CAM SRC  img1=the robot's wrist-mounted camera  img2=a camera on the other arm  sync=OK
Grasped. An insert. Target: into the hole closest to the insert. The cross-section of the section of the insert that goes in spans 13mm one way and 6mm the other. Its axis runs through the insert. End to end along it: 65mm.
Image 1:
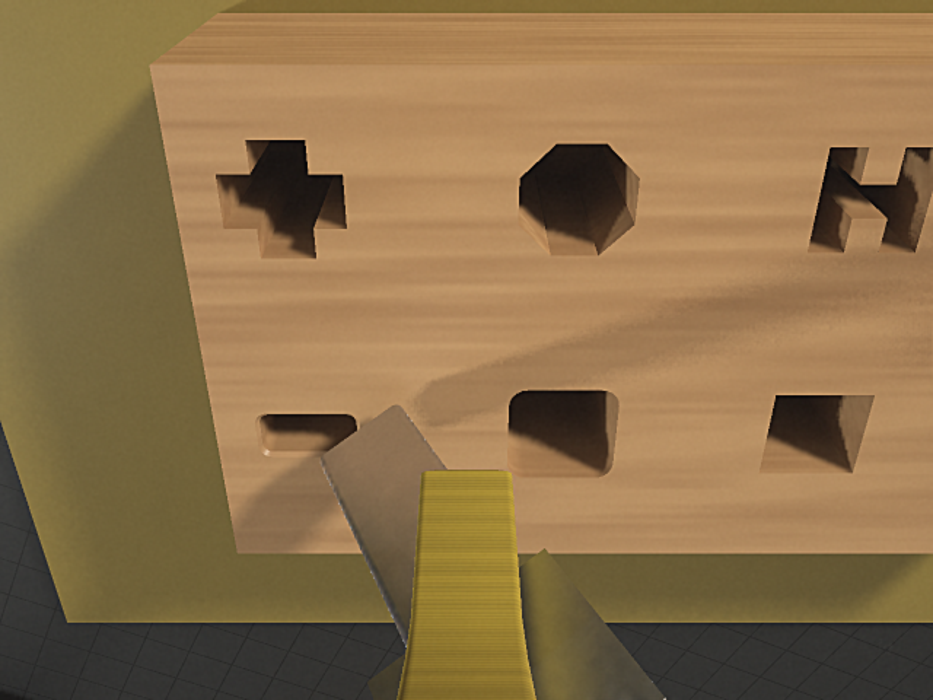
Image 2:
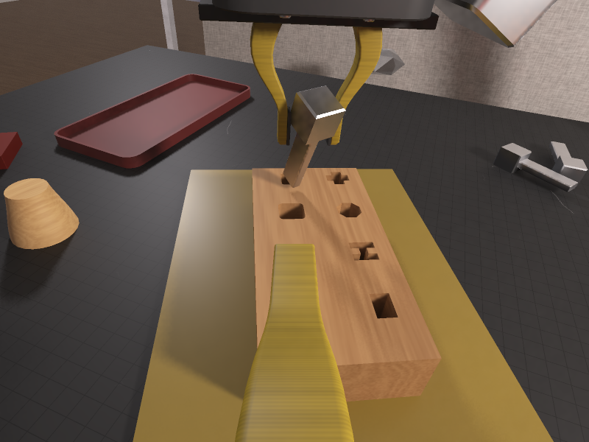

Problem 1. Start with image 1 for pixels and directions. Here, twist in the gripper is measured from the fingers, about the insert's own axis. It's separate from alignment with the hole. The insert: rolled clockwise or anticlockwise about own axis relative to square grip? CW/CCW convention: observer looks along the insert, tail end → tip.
Anticlockwise
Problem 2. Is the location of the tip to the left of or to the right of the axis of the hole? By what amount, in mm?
Right, 8.2 mm
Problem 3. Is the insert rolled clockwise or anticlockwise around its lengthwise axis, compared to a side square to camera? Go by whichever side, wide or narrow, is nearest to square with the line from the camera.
Anticlockwise
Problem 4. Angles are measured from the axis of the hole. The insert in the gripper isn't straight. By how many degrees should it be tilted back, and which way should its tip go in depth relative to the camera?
13.8°, tip toward the camera
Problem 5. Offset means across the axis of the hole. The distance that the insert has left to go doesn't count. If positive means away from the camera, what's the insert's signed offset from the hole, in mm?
-4.2 mm
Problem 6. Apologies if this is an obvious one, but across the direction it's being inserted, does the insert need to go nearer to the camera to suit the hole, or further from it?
further
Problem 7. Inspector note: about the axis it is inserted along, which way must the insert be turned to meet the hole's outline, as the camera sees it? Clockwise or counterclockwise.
clockwise
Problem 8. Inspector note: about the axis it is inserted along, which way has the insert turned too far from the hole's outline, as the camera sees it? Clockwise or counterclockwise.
counterclockwise
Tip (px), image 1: (368, 445)
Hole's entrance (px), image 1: (308, 435)
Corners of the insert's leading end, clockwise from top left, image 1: (316, 458), (397, 400), (419, 432), (340, 489)
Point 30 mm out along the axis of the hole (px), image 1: (266, 597)
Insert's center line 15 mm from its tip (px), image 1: (402, 501)
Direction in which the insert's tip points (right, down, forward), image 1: [-0.36, -0.35, 0.87]
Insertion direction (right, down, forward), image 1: [0.00, -0.51, 0.86]
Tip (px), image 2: (291, 179)
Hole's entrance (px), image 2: (286, 178)
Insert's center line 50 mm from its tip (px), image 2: (313, 122)
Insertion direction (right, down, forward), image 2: [-0.06, 0.78, 0.63]
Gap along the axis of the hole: 5.1 mm
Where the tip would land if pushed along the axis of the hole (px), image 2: (290, 185)
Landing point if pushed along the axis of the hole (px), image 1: (372, 422)
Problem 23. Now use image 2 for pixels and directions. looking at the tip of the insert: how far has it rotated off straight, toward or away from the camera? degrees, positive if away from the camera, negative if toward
+20.2°
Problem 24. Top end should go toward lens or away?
away
